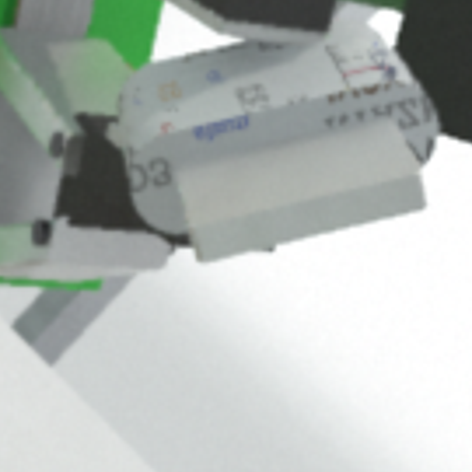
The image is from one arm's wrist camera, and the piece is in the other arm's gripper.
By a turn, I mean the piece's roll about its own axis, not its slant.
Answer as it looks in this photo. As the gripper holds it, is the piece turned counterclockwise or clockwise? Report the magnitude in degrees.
counterclockwise, 25°
